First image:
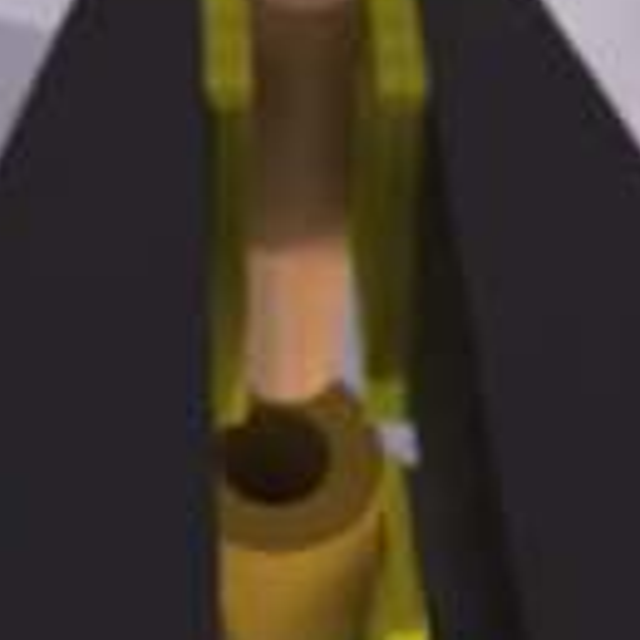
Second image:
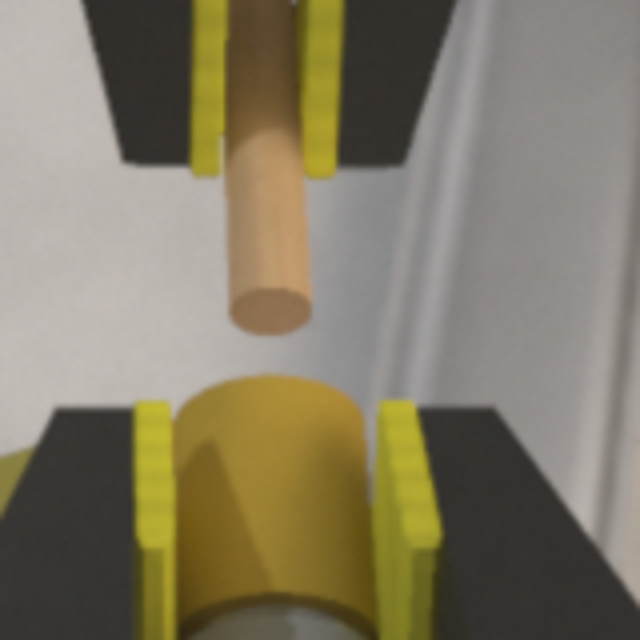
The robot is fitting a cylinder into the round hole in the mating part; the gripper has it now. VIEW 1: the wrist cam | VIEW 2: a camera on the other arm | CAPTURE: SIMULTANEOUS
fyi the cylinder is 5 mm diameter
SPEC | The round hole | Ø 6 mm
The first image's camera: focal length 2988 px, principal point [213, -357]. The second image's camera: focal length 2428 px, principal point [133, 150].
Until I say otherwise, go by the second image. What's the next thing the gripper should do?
It's lined up and straight, so push it straight in.
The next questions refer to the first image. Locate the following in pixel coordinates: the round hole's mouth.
[274, 453]
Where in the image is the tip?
[287, 357]
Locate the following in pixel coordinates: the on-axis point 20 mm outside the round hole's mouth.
[289, 213]
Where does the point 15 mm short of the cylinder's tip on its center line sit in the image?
[295, 167]
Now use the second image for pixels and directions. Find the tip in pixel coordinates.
[270, 312]
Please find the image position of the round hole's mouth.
[268, 430]
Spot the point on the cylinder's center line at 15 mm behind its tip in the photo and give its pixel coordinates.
[261, 122]
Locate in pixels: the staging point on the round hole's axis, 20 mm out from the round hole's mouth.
[260, 163]
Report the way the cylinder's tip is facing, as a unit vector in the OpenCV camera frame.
[0.00, 0.77, -0.64]
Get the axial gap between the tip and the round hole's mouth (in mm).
8.4 mm
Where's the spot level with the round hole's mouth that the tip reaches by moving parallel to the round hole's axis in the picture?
[274, 430]
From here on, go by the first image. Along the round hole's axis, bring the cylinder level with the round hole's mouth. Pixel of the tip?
[280, 453]
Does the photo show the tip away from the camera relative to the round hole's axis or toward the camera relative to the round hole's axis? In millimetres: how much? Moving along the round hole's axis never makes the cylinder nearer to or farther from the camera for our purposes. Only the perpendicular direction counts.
0.0 mm
